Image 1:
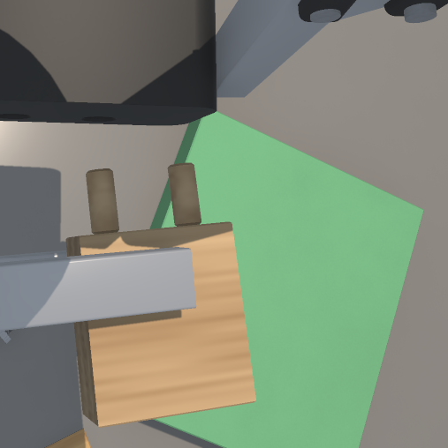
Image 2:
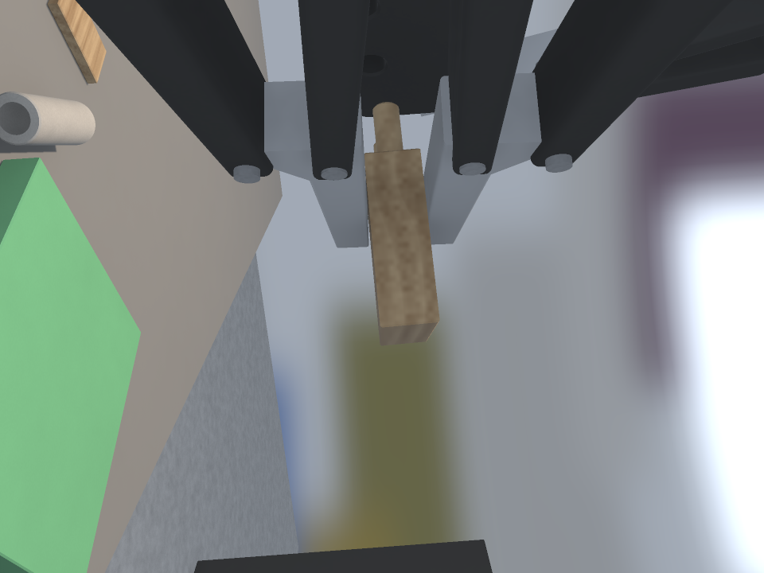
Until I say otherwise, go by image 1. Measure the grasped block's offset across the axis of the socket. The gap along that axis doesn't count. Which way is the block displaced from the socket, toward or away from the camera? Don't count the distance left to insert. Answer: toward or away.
away
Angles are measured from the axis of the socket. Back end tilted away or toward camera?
toward
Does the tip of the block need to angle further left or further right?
Further right
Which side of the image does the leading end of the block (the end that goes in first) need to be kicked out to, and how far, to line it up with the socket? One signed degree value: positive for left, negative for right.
-6°
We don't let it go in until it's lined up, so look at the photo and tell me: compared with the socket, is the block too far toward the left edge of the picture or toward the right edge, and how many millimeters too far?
Toward the right edge, 21 mm
